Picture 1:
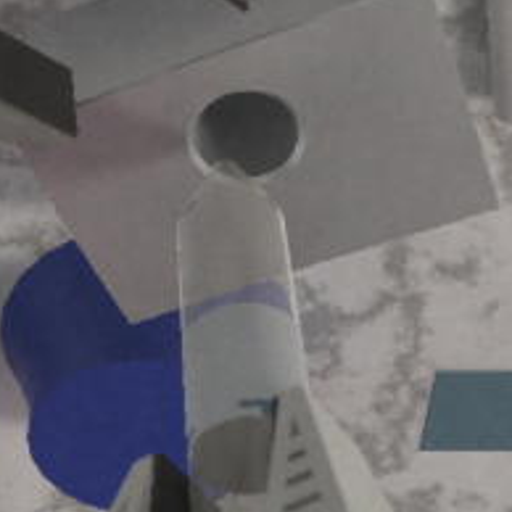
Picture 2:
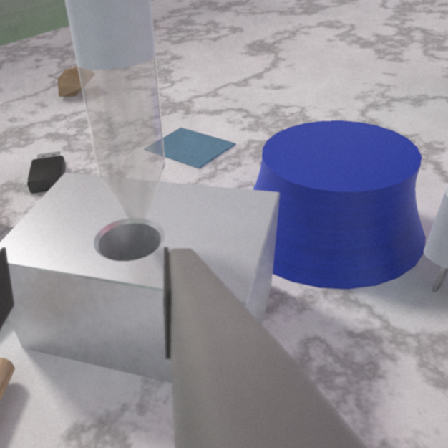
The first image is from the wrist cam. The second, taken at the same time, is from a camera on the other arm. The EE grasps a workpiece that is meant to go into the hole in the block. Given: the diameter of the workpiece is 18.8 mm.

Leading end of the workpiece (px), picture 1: (224, 169)
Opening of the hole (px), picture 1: (246, 139)
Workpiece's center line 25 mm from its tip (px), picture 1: (233, 260)
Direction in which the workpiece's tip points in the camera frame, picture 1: [-0.07, -0.80, 0.60]
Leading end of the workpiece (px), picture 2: (138, 219)
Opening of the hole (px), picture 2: (129, 238)
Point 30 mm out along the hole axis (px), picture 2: (113, 149)
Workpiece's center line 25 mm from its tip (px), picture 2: (127, 137)
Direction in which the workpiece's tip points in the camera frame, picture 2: [0.10, 0.78, 0.62]
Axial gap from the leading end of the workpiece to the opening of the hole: 7.9 mm
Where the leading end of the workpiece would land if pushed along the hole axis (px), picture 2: (141, 240)
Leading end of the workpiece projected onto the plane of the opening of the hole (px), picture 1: (223, 145)

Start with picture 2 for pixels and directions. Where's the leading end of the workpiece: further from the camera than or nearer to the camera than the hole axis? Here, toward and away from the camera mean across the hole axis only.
Nearer

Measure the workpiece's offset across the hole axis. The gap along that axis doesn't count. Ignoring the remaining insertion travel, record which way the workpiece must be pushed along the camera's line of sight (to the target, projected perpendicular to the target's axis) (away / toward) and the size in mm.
Away, 2.3 mm

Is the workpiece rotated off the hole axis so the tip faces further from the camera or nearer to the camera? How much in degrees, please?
3° nearer

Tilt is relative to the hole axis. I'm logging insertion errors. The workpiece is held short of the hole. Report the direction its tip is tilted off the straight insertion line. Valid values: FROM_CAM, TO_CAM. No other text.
TO_CAM
